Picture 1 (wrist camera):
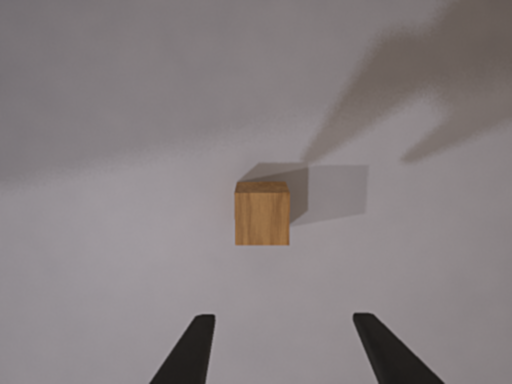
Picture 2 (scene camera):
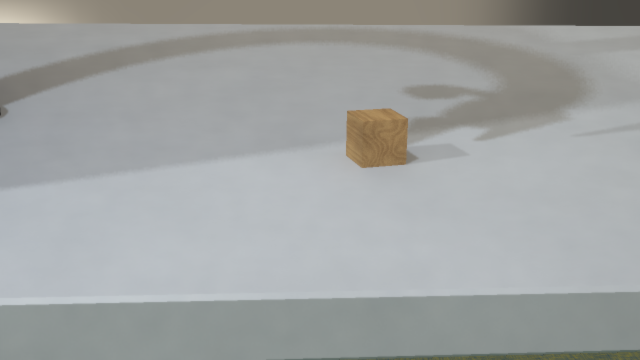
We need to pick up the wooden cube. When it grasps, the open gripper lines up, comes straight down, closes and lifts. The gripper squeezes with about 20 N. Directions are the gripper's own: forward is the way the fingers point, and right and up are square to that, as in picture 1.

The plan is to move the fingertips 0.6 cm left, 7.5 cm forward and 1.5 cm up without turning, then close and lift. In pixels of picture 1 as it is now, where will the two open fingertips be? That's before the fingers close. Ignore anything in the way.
(218, 212) and (305, 211)

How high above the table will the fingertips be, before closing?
2.0 cm

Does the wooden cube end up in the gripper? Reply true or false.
true

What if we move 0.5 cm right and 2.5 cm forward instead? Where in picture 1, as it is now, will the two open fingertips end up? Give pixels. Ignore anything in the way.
(235, 283) and (349, 281)

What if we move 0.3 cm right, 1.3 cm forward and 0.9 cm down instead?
(228, 319) and (351, 318)
